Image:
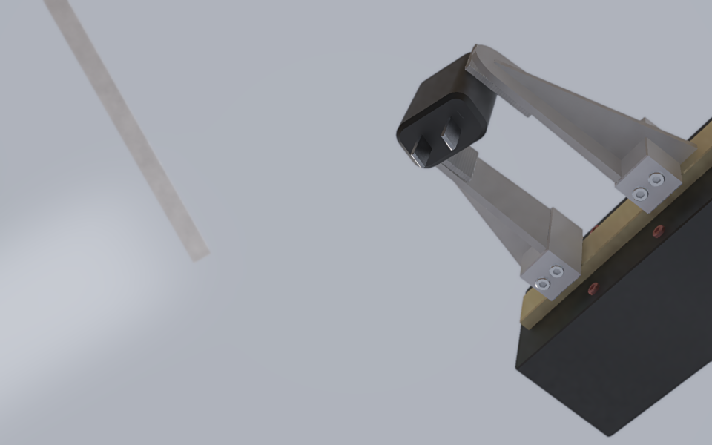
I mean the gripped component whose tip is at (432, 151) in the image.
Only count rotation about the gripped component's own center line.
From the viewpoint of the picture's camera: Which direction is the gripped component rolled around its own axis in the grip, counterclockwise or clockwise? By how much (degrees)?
17 degrees clockwise

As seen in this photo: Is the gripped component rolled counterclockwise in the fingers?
no

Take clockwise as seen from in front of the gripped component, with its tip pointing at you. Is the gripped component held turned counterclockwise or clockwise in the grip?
clockwise

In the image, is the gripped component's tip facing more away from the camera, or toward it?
toward
